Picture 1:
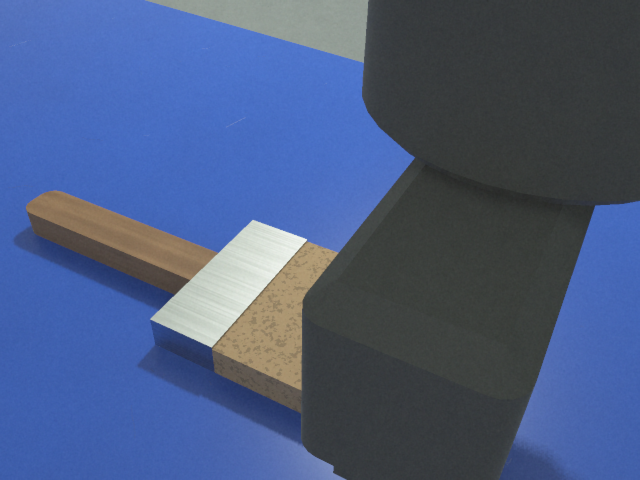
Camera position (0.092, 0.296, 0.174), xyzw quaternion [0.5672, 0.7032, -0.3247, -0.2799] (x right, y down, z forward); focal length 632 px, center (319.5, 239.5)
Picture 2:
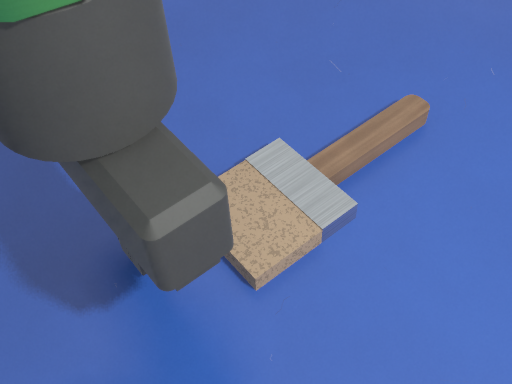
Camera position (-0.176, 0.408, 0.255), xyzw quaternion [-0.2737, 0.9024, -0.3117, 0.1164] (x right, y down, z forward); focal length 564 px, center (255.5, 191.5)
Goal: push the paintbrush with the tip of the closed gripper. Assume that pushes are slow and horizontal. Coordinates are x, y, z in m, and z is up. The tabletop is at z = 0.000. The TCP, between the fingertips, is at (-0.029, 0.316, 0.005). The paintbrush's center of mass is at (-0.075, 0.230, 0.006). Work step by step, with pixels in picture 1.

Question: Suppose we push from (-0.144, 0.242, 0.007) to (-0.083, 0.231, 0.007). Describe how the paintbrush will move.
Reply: Center of mass: (228, 286)
Path: (300, 189) to (236, 272)
Looking along the push, its line passes 0.001 m right of the center of mass.
That leaves almost no lever to turn it.
Answer: It slides along with almost no turn.
